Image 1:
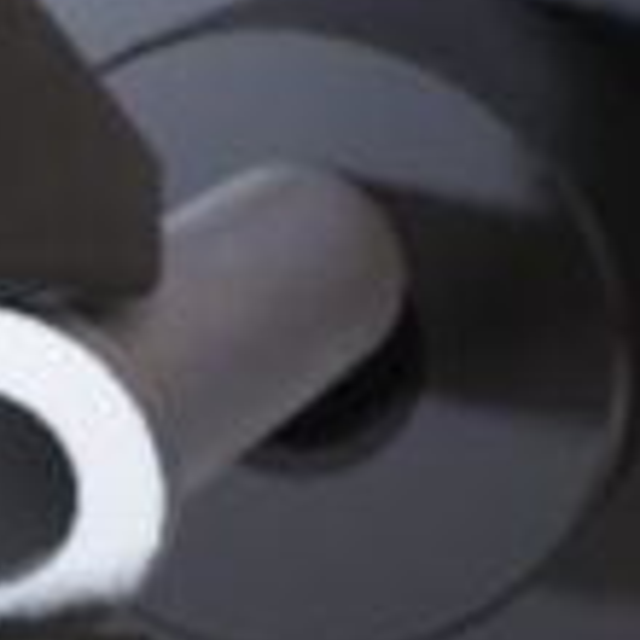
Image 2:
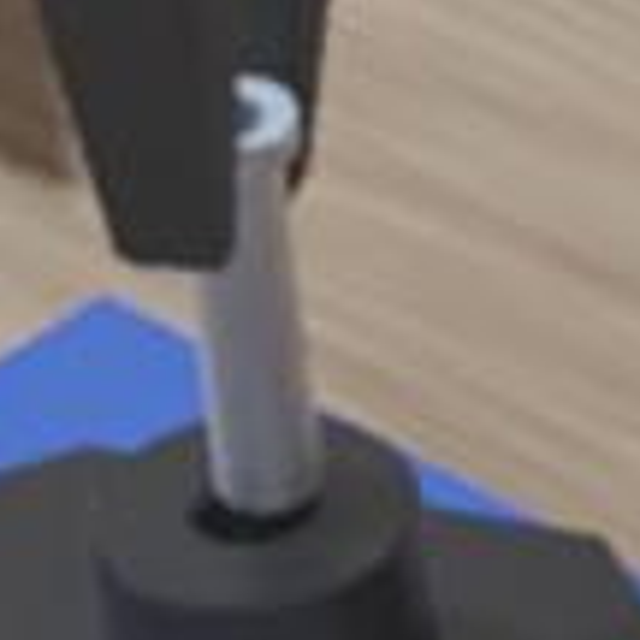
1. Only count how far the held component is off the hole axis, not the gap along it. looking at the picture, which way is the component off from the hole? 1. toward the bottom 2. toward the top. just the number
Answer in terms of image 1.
2
